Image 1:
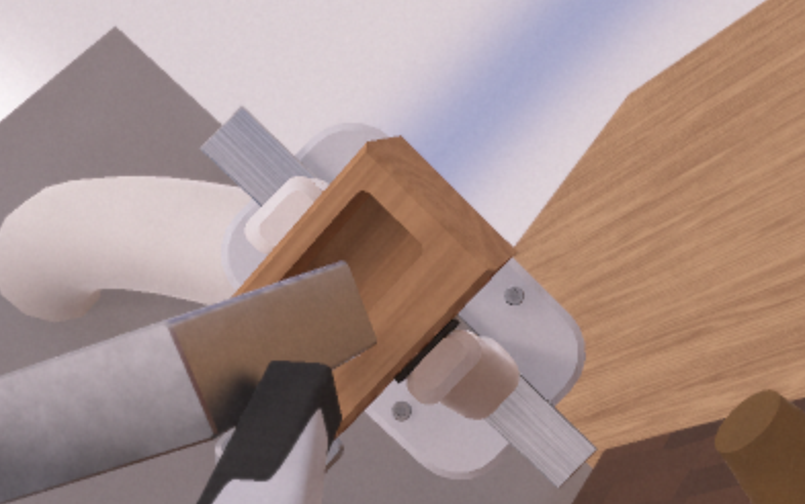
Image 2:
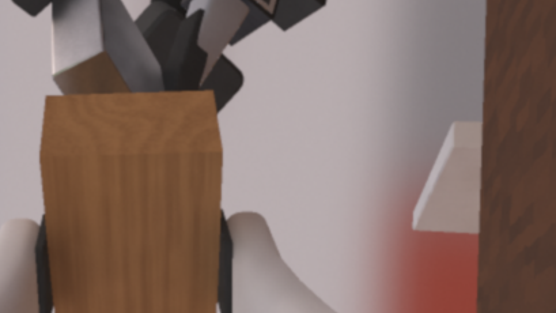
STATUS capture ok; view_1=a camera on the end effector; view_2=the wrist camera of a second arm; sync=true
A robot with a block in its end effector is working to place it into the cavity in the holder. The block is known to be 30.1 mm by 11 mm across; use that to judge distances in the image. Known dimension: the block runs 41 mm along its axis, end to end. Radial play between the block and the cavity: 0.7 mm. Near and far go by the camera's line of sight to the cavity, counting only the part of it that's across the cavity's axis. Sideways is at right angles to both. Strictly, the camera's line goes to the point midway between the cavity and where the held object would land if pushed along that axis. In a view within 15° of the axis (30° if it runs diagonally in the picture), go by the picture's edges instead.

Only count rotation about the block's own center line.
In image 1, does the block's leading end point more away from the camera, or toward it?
away
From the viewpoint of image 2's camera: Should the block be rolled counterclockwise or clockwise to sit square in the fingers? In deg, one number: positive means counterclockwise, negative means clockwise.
+21.4
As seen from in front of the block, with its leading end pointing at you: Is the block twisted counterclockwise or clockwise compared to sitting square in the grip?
clockwise
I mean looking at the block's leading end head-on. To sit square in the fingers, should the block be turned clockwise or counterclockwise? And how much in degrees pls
counterclockwise, 21.4°
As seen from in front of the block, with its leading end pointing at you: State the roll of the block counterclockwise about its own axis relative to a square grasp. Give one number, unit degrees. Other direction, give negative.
-21.4
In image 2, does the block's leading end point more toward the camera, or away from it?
toward
